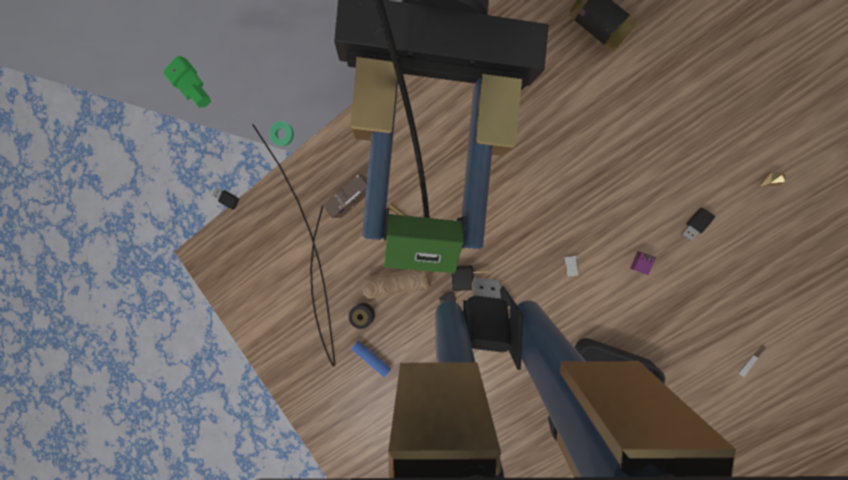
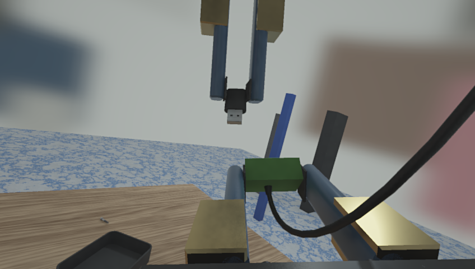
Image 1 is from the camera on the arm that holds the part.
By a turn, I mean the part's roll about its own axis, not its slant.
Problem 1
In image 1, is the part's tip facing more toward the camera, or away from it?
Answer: Away
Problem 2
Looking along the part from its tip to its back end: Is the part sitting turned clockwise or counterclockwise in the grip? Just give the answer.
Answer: Counterclockwise
